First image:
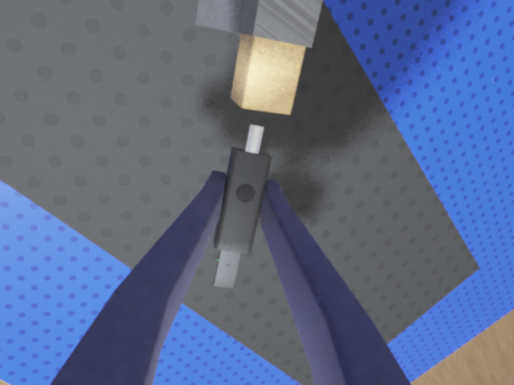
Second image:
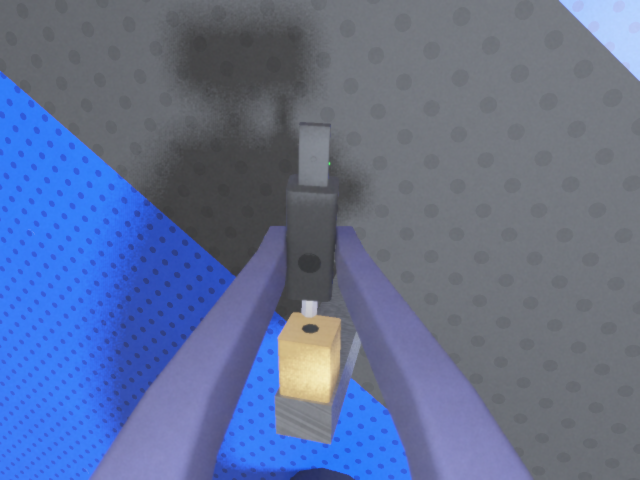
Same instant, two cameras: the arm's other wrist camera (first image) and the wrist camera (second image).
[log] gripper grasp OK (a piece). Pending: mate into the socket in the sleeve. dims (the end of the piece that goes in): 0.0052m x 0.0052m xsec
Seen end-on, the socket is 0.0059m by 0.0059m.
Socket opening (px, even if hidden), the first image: (259, 106)
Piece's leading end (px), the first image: (256, 125)
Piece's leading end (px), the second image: (309, 312)
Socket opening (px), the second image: (310, 328)
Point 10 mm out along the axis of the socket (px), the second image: (310, 303)
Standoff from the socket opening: 7 mm
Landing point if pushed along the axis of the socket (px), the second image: (309, 330)
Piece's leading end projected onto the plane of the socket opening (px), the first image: (260, 106)

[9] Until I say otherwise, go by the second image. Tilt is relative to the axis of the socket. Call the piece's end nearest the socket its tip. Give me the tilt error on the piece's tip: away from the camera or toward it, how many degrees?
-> Away from the camera, 10°

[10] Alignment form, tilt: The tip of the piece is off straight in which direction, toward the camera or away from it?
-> The tip is off straight by 10° away from the camera.

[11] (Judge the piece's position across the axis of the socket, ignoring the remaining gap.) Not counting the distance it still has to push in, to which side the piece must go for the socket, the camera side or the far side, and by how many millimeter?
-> To the far side, 1 mm.

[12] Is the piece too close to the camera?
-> Yes.
